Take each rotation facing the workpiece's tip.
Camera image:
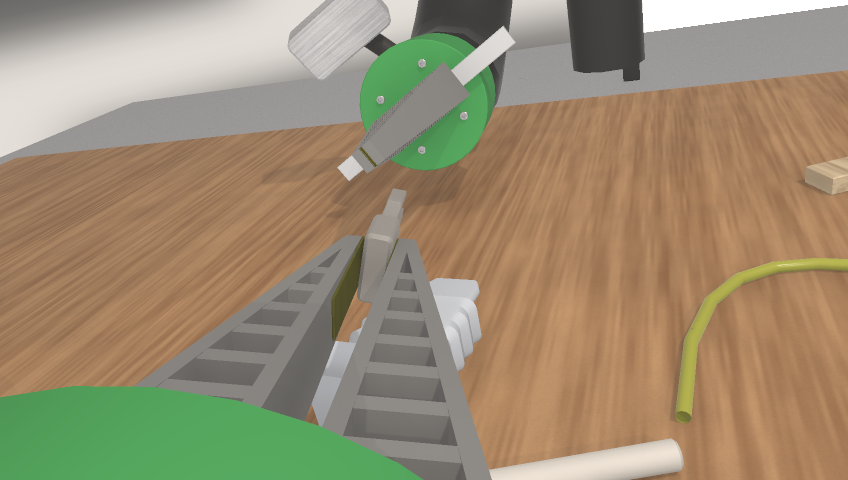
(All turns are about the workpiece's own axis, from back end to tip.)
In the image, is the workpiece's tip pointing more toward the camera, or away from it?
away
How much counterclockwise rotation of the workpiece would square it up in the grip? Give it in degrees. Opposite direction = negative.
-8
